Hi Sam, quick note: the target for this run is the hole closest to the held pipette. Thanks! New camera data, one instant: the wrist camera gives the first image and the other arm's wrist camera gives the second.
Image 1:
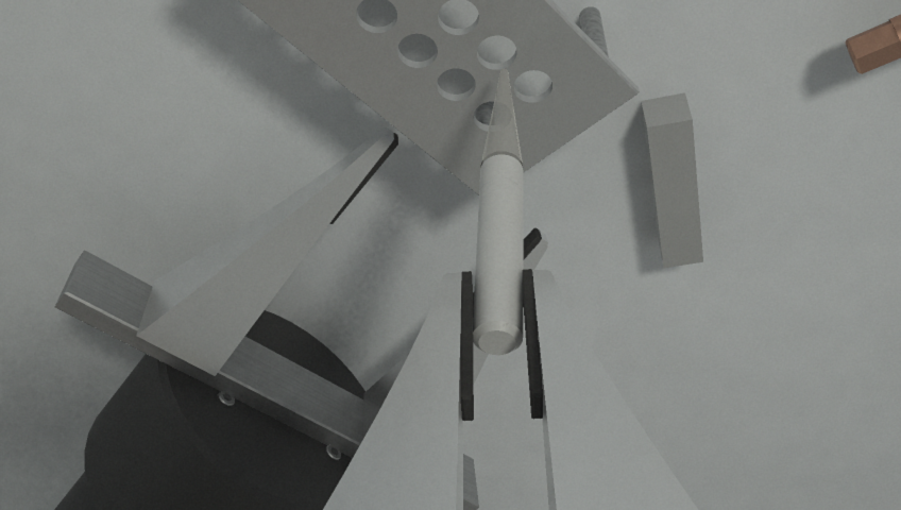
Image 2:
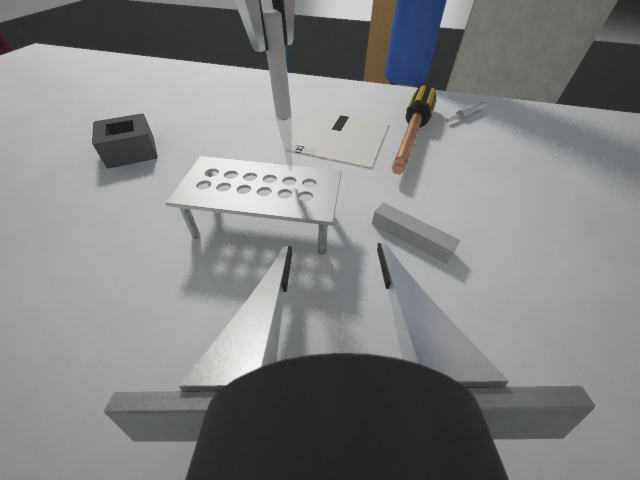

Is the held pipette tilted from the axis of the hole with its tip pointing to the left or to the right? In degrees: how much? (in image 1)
right, 3°

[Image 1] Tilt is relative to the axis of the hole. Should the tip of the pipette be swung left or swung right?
It should be swung left.

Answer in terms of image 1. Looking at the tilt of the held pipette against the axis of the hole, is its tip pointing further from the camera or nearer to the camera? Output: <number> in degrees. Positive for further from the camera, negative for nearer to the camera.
1

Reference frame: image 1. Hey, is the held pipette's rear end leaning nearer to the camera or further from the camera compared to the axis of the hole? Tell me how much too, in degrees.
nearer, 1°
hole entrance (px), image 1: (496, 53)
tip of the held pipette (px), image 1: (504, 71)
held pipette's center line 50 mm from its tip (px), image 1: (499, 243)
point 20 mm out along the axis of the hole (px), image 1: (499, 112)
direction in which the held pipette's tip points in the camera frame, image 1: [0.05, -0.69, 0.72]
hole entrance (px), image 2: (289, 180)
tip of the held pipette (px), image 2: (290, 169)
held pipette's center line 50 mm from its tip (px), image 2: (278, 72)
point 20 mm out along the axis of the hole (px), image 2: (287, 149)
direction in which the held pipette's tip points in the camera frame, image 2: [0.03, 0.65, 0.76]
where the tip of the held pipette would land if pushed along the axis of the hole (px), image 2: (291, 179)
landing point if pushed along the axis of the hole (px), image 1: (503, 52)

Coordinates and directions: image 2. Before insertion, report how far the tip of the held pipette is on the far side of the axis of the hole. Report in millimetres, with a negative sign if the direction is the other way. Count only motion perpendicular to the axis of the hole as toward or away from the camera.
1

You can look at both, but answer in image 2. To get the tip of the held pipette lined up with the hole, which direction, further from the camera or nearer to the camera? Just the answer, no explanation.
nearer

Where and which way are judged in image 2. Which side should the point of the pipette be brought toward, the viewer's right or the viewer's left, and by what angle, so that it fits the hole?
The viewer's left, 3°
